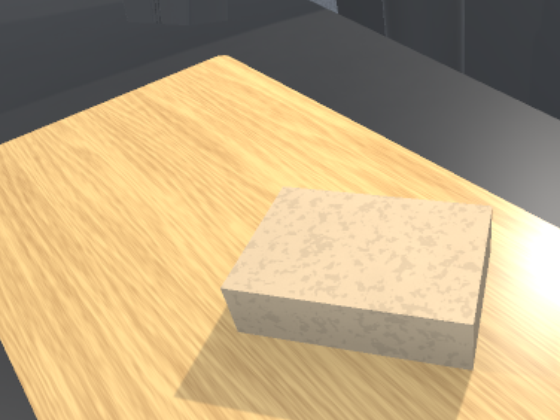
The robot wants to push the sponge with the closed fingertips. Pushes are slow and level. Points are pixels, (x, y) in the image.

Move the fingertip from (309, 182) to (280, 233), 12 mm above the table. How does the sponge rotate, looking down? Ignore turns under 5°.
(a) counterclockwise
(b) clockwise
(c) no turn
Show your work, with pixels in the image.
In the image, it goes mostly down.
The center of mass is at (367, 268).
The push's line passes left of the center of mass.
Pushing down, left of the center of mass, turns it counterclockwise.
Answer: a
